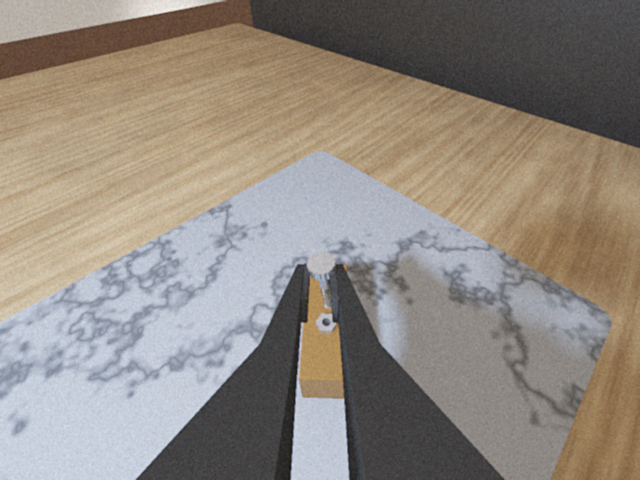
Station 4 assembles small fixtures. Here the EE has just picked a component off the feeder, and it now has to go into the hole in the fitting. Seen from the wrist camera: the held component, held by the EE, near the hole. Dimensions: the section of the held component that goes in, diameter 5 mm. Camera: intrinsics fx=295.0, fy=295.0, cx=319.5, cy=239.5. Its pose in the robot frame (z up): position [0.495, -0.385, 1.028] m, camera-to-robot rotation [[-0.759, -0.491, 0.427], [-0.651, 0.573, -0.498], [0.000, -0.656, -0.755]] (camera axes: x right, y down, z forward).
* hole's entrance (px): x=326, y=322
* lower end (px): x=328, y=304
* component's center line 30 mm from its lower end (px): x=322, y=268
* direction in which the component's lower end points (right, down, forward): [0.12, 0.67, 0.73]
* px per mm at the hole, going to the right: 1.7
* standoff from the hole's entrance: 25.4 mm
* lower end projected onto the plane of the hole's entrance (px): x=327, y=326
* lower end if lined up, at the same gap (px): x=327, y=299
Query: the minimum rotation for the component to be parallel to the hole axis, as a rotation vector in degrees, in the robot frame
[3, -6, 0]
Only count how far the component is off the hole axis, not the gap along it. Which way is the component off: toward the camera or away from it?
Toward the camera, 2.5 mm.
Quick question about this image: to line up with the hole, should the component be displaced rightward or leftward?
It should be displaced leftward.
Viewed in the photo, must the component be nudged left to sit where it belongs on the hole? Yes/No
Yes
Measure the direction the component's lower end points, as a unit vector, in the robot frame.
[-0.11, -0.06, -0.99]
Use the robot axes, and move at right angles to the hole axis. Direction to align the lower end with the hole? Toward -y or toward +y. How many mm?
-y, 1.4 mm
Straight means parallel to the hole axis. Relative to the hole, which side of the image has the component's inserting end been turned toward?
Right
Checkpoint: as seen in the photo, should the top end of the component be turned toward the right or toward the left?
right
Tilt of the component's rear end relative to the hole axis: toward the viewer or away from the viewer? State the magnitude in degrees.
away, 1°
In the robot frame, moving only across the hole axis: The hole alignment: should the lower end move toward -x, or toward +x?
+x
